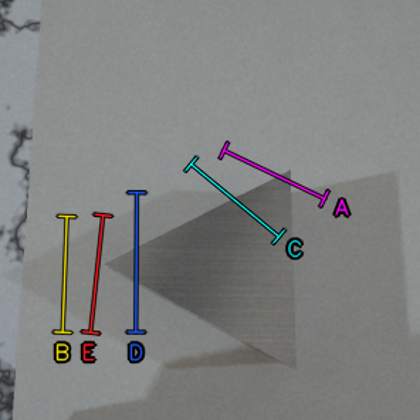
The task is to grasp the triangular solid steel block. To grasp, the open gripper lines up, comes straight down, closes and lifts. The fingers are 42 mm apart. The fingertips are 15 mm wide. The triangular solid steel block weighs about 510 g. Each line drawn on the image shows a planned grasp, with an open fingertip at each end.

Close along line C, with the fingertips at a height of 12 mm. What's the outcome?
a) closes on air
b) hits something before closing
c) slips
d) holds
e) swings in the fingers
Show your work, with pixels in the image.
Open fingertips: (191, 164) and (278, 236)
Way in: a finger hits the triangular solid steel block at (292, 222).
Answer: b
